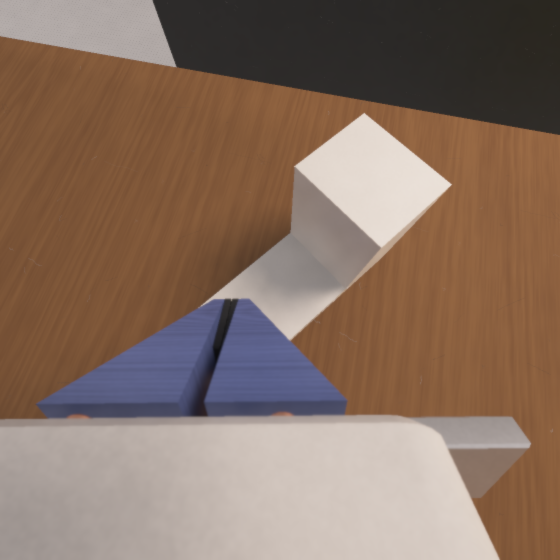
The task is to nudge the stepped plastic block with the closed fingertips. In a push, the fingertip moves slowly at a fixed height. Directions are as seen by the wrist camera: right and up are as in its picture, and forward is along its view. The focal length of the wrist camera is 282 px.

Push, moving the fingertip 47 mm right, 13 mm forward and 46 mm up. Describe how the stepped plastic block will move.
It slides along with almost no turn.
